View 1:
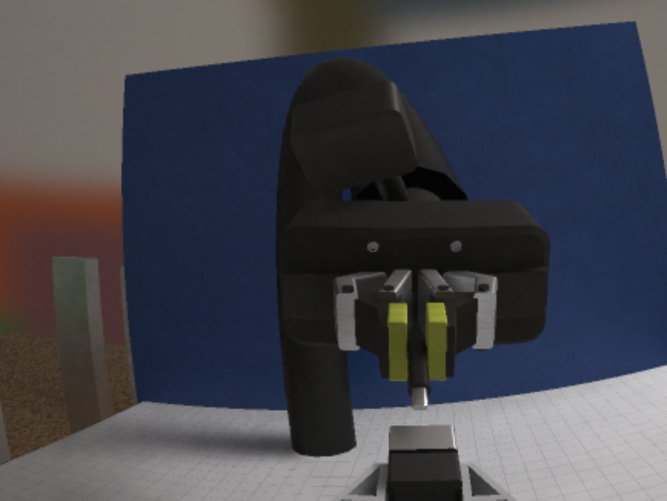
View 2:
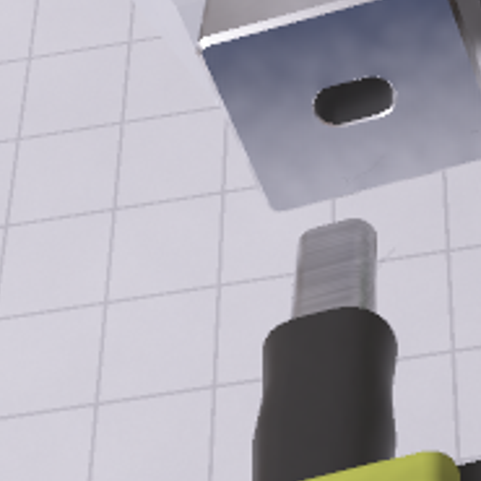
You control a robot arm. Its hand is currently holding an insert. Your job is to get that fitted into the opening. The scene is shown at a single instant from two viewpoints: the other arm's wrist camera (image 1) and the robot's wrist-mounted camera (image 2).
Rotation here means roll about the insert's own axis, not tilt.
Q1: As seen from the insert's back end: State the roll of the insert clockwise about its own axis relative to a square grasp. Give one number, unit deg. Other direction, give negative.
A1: 0
